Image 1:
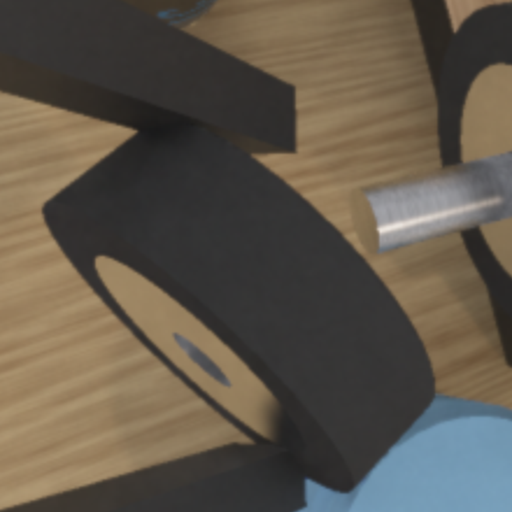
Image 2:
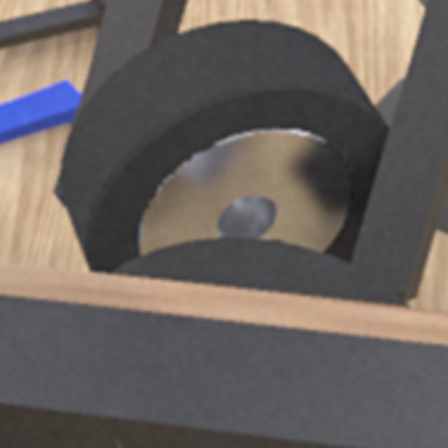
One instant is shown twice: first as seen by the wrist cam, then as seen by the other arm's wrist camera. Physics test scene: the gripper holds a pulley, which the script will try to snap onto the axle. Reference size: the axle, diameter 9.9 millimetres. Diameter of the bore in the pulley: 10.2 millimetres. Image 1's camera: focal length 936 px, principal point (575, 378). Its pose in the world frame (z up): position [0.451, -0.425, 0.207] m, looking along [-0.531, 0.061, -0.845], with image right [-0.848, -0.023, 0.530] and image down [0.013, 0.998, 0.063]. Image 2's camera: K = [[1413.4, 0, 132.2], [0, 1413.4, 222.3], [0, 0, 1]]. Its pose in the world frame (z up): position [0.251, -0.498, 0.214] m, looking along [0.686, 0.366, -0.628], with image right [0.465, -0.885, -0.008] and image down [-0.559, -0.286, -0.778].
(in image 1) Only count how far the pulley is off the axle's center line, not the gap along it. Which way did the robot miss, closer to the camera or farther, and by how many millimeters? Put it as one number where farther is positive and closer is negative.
+1.5 mm
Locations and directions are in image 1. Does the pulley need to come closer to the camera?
Yes.
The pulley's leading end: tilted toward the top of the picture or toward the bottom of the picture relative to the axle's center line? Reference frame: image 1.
Up
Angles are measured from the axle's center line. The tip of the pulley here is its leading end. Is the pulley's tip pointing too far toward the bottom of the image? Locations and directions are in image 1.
No
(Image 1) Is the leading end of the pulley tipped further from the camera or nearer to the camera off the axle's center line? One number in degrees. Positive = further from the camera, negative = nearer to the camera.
+4
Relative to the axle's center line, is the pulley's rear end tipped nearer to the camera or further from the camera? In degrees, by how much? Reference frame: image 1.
Nearer, 4°
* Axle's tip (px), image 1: (364, 221)
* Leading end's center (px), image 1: (293, 275)
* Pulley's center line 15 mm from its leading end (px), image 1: (214, 348)
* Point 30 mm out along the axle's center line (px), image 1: (150, 275)
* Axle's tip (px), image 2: (270, 263)
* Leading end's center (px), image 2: (247, 219)
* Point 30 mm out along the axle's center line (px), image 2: (288, 149)
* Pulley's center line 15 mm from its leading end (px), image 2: (217, 160)
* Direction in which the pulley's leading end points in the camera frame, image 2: [0.27, 0.66, -0.70]
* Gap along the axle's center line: 11.8 mm
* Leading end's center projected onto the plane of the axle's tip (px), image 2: (238, 267)
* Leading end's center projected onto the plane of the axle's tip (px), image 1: (370, 254)
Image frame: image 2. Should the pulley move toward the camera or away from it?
toward
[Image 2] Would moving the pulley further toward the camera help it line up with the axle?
Yes
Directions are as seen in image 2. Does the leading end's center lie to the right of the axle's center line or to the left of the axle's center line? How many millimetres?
Left, 4.7 mm
